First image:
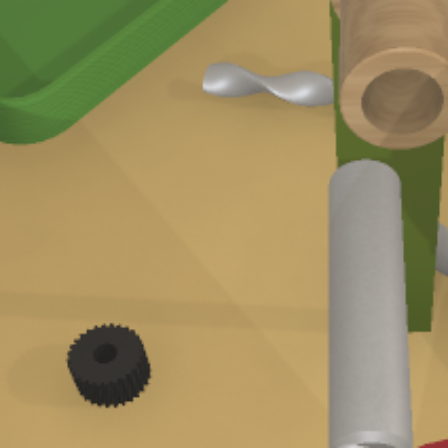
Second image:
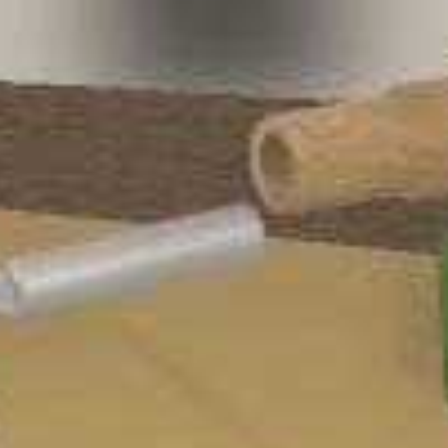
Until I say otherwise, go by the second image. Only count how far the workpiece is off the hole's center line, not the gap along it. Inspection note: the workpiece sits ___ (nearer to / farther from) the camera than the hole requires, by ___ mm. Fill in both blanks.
Farther from, 10.8 mm
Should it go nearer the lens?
Yes
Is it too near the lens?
No
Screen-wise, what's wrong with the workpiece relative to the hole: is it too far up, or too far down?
It's too far down on the screen.
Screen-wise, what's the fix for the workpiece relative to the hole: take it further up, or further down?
Take it further up on the screen.
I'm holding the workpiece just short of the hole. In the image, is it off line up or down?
down
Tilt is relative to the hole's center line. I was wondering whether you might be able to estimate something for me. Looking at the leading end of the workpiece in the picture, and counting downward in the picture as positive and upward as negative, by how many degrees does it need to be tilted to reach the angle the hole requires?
+2°
